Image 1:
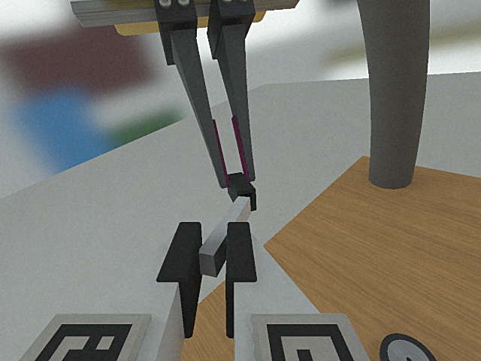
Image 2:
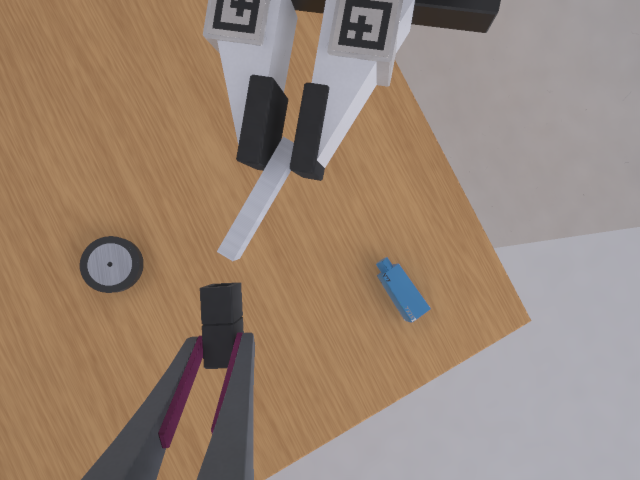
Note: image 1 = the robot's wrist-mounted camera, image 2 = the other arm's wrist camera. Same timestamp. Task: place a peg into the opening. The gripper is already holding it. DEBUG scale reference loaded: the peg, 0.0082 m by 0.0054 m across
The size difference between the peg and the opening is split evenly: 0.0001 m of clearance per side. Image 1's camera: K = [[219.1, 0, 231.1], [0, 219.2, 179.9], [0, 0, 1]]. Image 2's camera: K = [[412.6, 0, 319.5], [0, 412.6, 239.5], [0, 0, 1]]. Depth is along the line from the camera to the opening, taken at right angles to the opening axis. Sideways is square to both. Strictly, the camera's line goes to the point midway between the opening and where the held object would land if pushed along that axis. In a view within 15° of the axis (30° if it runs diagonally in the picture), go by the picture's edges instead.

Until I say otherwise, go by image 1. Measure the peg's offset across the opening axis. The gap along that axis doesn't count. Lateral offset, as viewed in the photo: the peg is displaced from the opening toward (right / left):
Left

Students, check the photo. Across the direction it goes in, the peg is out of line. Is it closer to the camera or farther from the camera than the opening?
Closer

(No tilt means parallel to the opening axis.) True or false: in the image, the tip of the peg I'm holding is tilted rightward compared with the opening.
True

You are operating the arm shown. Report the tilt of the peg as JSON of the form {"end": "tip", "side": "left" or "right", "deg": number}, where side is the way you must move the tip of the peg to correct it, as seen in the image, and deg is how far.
{"end": "tip", "side": "left", "deg": 29}
